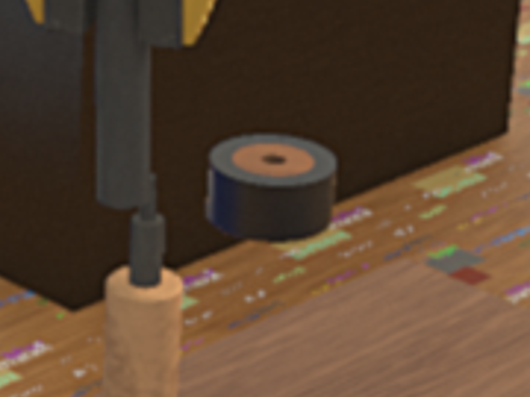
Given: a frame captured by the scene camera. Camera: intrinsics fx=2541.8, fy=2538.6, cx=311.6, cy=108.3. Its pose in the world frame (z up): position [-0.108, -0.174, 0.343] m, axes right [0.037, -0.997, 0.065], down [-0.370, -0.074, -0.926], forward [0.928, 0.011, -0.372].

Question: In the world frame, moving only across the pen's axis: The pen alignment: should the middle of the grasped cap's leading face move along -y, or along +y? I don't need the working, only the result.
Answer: -y
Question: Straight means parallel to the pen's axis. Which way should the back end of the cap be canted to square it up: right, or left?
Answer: It should be canted right.
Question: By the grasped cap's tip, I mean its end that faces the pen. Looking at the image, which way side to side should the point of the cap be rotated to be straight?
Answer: Left
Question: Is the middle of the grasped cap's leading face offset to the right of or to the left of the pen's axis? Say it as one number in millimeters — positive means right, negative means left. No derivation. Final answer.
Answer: -4
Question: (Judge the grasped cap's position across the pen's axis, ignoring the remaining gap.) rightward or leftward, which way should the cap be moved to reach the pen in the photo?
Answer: rightward
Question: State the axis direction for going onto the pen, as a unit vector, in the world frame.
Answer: [0.00, 0.00, -1.00]
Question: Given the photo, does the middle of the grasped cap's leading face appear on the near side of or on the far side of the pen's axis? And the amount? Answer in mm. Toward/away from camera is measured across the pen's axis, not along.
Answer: near side, 12 mm
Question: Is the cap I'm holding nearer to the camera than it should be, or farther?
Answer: It's nearer than it should be.
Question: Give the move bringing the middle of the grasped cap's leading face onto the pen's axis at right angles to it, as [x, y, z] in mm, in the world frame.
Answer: [12.0, -3.5, 0.0]
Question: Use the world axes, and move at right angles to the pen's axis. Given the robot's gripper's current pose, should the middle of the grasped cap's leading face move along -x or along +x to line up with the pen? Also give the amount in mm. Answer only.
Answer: +x, 12 mm
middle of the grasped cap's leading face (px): [123, 199]
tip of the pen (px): [149, 176]
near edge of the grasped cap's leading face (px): [123, 209]
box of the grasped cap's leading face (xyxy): [97, 190, 149, 209]
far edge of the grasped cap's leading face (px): [124, 190]
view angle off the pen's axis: 66°
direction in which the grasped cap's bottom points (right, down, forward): [-0.02, 0.94, 0.33]
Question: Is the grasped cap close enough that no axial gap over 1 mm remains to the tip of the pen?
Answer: yes
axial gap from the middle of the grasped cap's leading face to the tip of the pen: 0 mm
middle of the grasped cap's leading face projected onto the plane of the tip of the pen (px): [123, 201]
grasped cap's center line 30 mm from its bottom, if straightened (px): [130, 41]
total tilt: 4°
